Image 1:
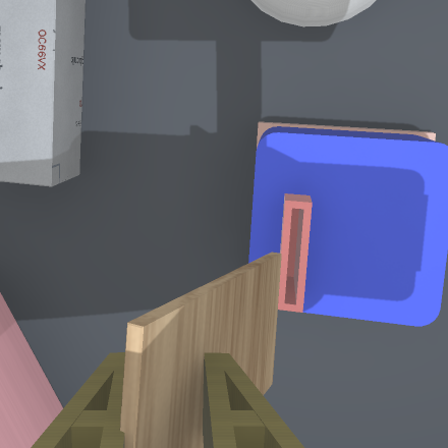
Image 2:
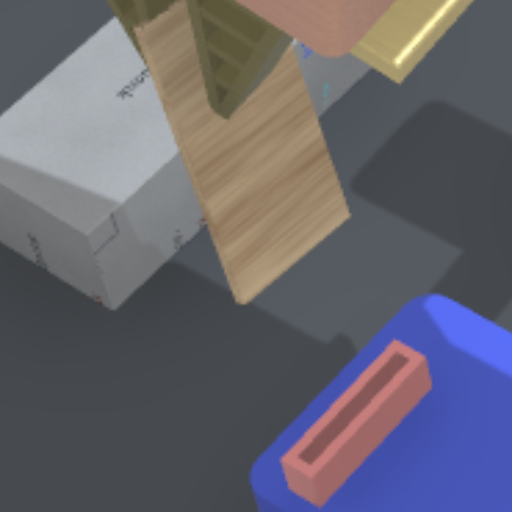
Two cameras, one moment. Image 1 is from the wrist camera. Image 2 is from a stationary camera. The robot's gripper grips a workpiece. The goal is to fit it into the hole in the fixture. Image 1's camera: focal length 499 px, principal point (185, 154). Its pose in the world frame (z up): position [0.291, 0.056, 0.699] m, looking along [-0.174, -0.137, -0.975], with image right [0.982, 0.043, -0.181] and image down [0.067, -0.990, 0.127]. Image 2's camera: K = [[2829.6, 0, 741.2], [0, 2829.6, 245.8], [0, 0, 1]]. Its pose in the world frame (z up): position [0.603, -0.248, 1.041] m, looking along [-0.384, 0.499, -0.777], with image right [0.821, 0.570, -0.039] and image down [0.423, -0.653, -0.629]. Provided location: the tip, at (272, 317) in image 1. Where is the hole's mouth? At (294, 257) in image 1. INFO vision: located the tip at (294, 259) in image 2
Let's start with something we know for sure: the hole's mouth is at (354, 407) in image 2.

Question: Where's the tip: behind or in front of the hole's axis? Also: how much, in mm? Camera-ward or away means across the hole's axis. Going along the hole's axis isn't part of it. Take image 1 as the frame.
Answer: In front, 0.4 mm
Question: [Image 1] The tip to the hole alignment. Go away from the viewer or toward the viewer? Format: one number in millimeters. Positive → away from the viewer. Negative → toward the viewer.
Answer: 0.4
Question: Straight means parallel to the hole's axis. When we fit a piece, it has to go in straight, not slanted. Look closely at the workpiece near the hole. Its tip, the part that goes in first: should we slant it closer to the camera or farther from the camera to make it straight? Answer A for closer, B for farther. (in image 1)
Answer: A
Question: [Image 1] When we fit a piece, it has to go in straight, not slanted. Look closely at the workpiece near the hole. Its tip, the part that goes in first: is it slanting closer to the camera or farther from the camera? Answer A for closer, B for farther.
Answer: B
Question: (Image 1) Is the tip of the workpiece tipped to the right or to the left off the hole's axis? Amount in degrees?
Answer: Right, 15.8 degrees
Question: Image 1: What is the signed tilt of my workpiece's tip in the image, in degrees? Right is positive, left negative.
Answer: 15.8°
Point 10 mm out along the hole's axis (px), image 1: (295, 266)
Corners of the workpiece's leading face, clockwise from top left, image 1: (271, 251), (282, 253), (272, 383), (262, 380)
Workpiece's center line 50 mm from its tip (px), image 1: (186, 393)
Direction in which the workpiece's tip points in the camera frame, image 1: [0.45, 0.03, 0.89]
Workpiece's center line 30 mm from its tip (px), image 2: (253, 143)
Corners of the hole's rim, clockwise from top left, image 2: (396, 351), (410, 359), (310, 465), (296, 456)
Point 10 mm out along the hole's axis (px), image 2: (347, 381)
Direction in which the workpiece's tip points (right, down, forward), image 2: [0.20, 0.80, 0.56]
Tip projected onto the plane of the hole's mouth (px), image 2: (329, 394)
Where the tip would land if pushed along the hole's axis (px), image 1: (273, 255)
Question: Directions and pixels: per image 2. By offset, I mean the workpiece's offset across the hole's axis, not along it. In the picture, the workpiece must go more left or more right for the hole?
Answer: More right
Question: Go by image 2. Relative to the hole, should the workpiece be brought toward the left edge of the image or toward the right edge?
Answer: It should be brought toward the right edge.
